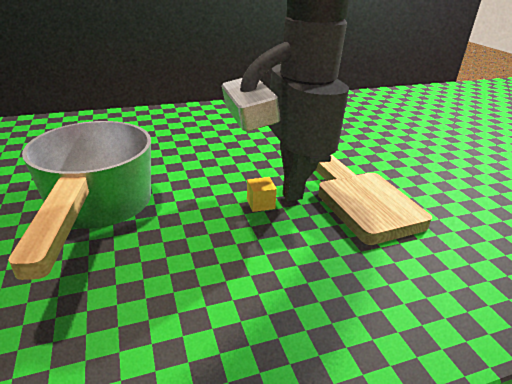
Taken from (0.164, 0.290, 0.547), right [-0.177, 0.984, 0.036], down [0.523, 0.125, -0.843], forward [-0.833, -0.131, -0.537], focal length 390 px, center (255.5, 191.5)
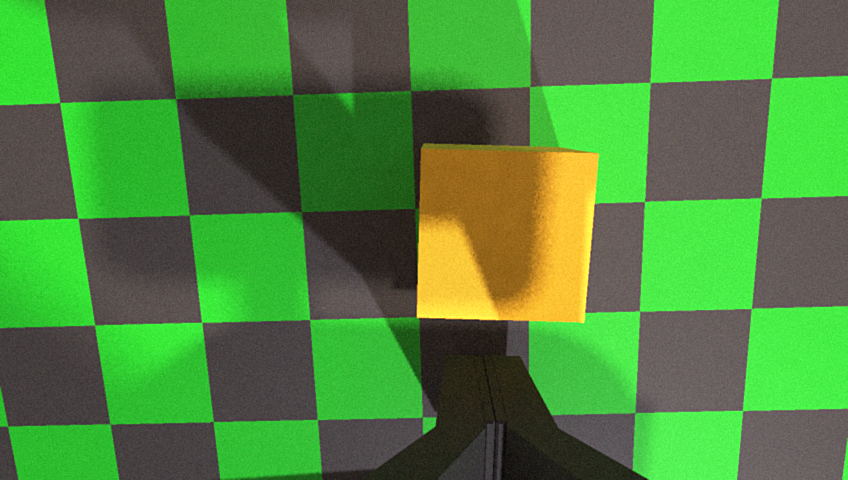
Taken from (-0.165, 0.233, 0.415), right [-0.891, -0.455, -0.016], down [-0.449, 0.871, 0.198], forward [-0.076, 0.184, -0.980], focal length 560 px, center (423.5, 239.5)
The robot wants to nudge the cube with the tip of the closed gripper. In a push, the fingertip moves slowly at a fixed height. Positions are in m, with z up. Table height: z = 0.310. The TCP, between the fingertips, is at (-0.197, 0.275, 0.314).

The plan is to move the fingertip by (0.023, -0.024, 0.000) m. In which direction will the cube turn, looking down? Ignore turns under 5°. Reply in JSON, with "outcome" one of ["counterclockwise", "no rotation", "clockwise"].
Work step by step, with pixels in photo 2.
The push goes from (481, 399) to (431, 236).
In photo 2, it goes mostly up.
The center of mass is at (495, 223). Projected to the push's height, it's at (490, 215).
The push's line passes left of the center of mass.
Pushing up, left of the center of mass, turns it clockwise.
Answer: {"outcome": "clockwise"}
